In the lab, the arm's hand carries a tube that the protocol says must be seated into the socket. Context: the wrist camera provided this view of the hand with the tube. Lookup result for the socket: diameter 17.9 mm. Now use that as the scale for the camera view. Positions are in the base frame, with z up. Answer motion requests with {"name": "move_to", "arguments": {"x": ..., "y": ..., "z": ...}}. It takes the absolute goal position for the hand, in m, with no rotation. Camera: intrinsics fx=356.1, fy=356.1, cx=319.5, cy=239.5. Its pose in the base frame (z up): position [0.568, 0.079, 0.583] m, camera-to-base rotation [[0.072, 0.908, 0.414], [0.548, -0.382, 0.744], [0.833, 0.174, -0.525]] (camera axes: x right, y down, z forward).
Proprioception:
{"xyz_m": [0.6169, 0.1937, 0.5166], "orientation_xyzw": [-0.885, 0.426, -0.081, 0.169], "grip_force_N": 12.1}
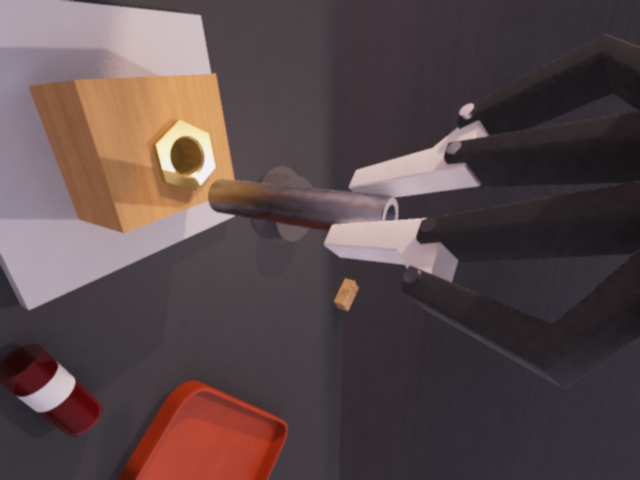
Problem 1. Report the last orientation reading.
[-0.885, 0.426, -0.081, 0.169]
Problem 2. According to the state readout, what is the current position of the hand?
[0.6169, 0.1937, 0.5166]
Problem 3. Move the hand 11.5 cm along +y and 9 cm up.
{"name": "move_to", "arguments": {"x": 0.6169, "y": 0.3087, "z": 0.6066}}
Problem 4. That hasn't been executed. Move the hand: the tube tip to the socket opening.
{"name": "move_to", "arguments": {"x": 0.5971, "y": 0.1889, "z": 0.5039}}
